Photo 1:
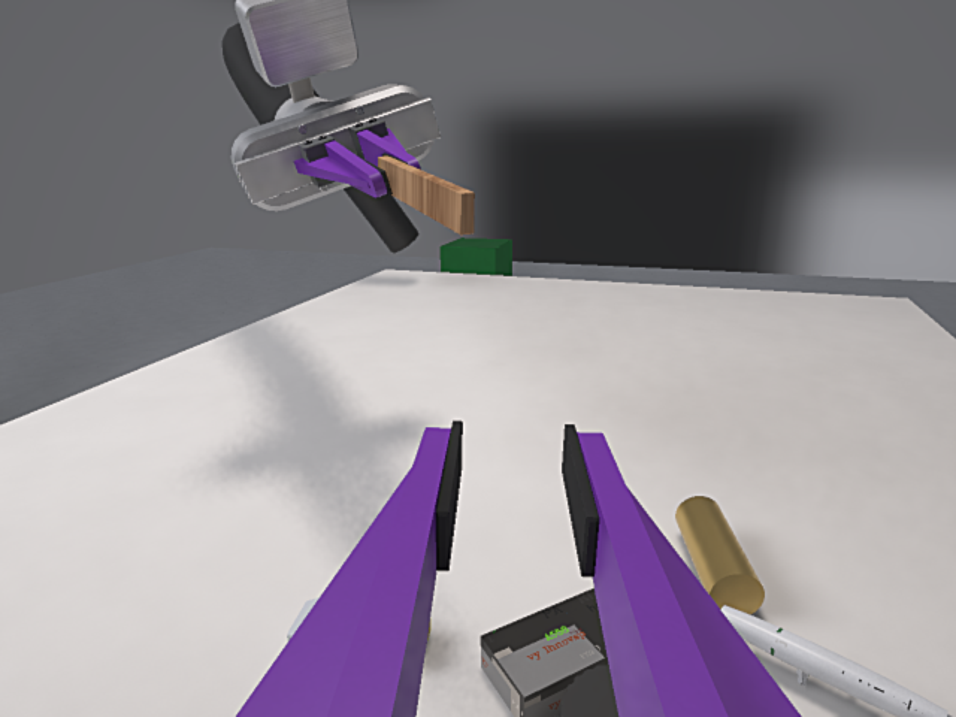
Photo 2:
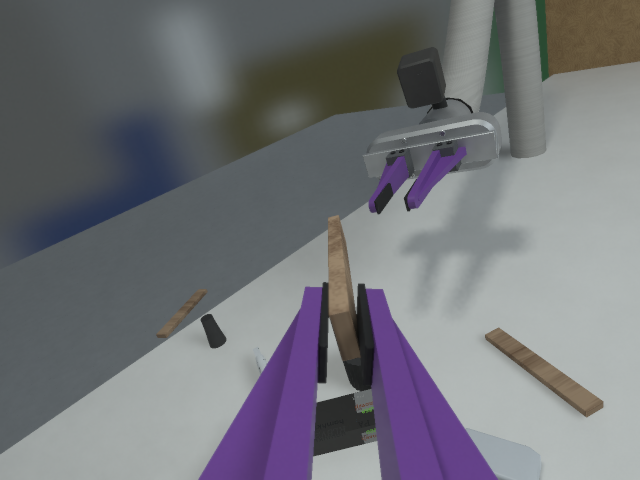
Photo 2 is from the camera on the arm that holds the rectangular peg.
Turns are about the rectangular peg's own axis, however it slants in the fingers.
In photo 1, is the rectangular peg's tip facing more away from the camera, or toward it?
Toward
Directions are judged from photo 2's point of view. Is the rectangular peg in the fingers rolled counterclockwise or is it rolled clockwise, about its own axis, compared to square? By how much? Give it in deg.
Counterclockwise, 16 deg
